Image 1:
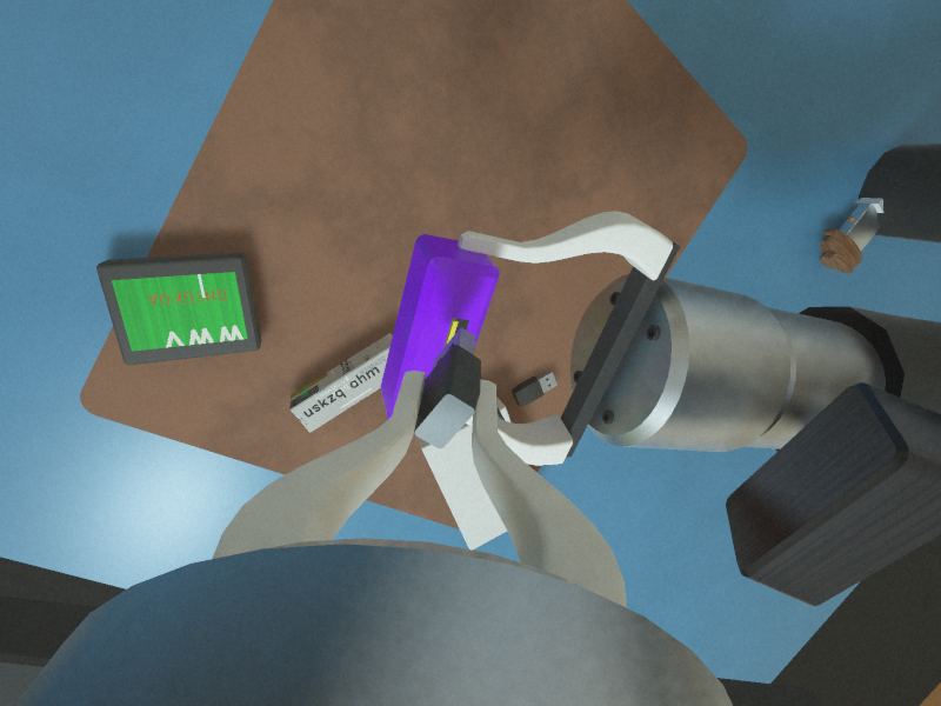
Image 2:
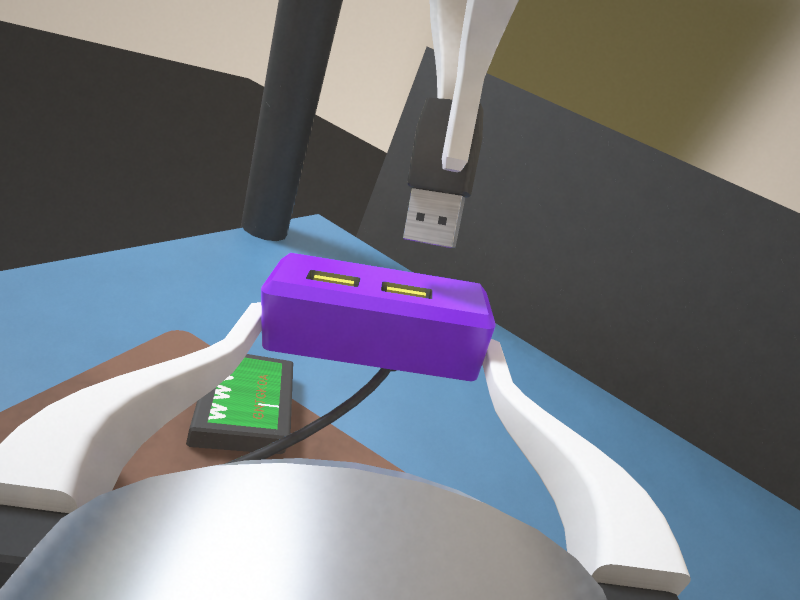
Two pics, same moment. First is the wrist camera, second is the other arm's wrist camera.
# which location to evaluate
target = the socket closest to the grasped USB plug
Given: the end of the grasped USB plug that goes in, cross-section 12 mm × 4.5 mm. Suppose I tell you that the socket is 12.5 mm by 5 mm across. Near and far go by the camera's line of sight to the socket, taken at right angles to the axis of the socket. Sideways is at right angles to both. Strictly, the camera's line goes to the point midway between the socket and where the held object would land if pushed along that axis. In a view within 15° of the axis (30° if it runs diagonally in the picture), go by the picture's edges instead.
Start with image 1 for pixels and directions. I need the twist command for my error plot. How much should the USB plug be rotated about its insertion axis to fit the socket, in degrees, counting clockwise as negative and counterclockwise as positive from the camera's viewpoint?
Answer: 19.5°
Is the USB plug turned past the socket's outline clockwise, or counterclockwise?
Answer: clockwise
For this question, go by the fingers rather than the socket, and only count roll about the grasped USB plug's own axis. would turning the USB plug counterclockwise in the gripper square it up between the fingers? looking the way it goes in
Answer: yes
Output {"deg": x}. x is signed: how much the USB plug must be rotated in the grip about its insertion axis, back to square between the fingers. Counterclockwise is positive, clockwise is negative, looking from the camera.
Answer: {"deg": 28.1}
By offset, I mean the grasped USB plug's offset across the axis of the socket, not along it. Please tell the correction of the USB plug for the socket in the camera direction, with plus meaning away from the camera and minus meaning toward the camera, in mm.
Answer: +5.2 mm
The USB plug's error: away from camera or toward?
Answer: Toward the camera.
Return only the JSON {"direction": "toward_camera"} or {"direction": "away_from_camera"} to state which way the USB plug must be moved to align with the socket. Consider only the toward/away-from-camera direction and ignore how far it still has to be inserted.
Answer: {"direction": "away_from_camera"}
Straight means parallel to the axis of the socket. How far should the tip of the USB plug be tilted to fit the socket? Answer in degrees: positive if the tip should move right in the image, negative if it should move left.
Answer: -14.9°
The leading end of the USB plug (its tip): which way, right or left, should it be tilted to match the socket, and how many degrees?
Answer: Left, 14.9°
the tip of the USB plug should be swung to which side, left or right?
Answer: left
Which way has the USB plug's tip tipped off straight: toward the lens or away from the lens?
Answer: Away from the lens, by 12.8°.
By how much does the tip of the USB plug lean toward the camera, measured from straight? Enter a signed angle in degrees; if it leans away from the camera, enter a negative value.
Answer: -12.8°
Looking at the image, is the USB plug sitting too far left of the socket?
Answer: Yes
